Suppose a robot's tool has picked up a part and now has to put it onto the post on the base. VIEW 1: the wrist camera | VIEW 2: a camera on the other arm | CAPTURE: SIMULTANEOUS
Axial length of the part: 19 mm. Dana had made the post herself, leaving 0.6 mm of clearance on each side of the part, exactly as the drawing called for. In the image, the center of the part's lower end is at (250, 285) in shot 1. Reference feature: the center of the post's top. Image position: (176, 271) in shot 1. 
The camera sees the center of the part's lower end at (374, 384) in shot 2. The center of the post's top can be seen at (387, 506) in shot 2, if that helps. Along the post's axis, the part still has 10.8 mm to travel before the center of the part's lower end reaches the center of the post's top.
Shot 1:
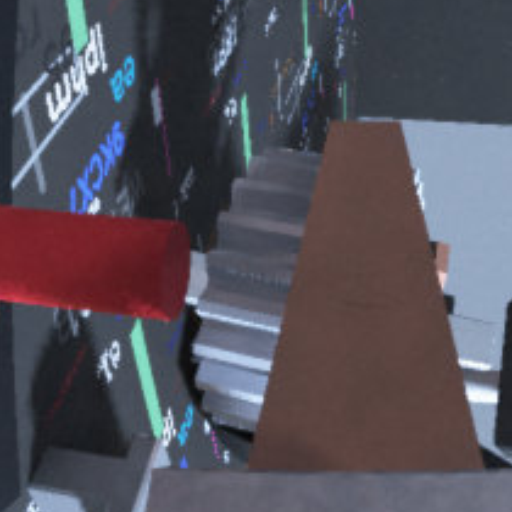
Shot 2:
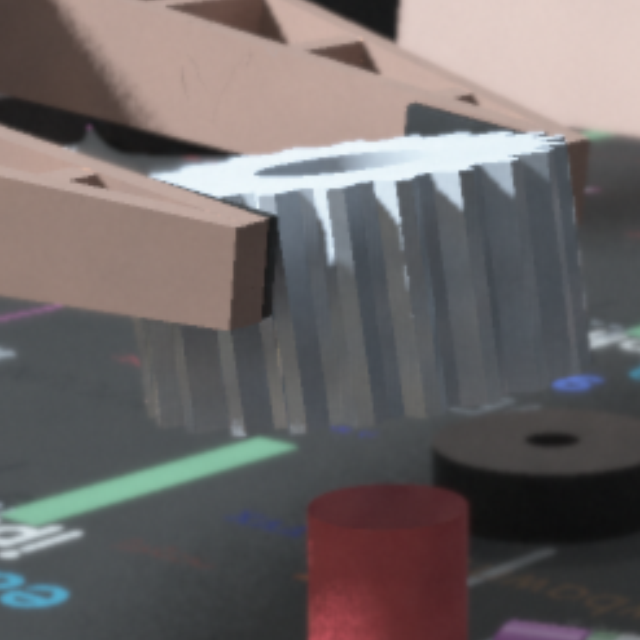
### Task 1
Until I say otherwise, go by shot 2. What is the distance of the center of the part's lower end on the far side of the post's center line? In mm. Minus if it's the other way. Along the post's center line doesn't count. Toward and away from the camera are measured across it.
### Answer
1

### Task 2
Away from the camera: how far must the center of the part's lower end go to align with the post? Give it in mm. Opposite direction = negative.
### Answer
-1

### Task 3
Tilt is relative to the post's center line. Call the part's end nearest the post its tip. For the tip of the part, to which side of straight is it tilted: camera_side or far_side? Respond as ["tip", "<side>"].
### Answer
["tip", "camera_side"]

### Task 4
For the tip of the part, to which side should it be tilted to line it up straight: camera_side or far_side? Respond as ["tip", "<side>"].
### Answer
["tip", "far_side"]

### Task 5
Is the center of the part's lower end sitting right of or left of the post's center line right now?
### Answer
left

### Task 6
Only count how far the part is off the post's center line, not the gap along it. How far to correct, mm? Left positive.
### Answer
-1 mm

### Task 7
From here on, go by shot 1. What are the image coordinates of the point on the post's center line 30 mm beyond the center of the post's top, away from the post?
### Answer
(396, 289)

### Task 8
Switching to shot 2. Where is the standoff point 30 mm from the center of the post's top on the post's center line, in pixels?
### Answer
(385, 165)

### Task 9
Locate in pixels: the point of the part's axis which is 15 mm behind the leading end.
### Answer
(350, 212)

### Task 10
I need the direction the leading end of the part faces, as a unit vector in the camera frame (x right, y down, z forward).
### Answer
[0.09, 0.98, 0.19]

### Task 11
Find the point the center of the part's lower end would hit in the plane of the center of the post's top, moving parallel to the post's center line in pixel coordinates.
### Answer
(375, 503)

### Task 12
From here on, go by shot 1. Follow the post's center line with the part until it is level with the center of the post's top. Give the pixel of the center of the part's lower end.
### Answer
(173, 278)
